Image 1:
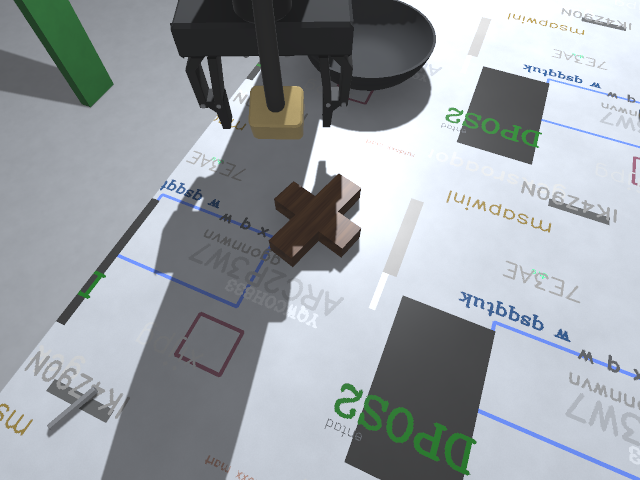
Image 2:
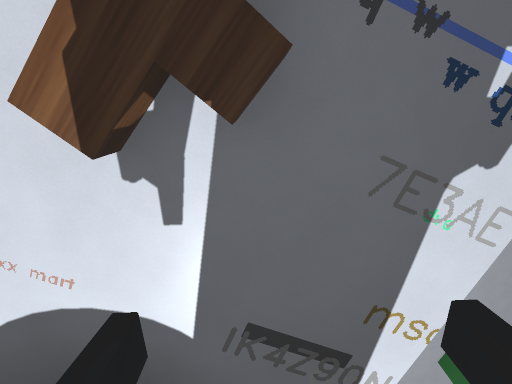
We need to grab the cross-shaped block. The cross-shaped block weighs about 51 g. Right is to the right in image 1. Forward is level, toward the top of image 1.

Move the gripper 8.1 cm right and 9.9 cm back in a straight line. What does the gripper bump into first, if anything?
Nothing
